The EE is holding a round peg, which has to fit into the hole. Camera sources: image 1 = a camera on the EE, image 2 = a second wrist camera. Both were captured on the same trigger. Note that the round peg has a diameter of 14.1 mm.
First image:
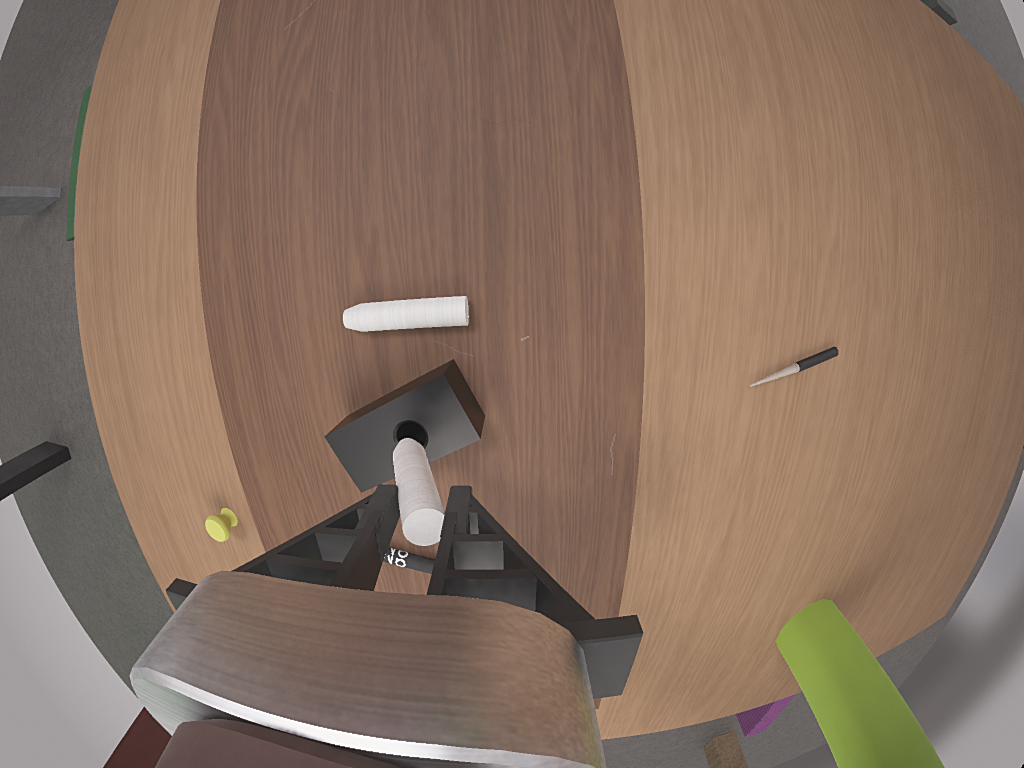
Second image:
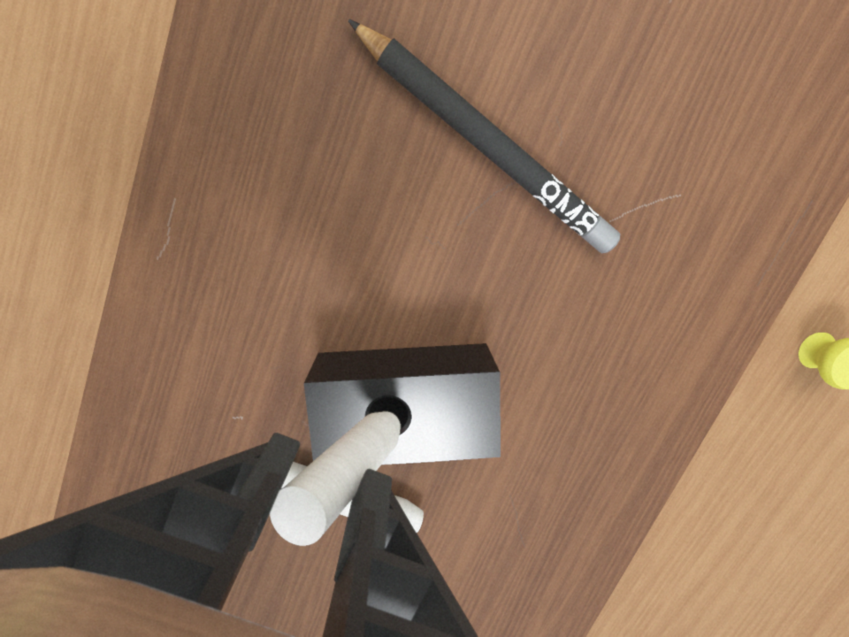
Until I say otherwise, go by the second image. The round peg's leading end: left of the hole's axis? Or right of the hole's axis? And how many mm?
0 mm

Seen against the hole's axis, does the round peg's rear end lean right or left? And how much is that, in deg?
Left, 18°

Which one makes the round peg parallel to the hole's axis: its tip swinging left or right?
Left

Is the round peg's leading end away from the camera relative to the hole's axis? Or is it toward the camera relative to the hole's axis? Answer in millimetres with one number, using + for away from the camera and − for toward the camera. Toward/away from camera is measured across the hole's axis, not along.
-1

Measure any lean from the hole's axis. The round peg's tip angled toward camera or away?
away

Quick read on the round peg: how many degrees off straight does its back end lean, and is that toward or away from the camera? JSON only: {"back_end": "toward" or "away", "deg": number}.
{"back_end": "toward", "deg": 7}
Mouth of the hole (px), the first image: [410, 437]
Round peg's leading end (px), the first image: [407, 447]
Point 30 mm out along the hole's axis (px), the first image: [392, 466]
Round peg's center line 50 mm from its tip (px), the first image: [420, 507]
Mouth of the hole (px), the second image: [388, 417]
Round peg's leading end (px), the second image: [387, 425]
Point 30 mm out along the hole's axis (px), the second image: [385, 462]
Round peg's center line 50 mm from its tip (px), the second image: [320, 492]
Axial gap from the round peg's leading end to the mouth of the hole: 9 mm
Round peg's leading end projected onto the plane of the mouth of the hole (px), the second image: [387, 413]
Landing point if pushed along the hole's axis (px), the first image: [412, 440]
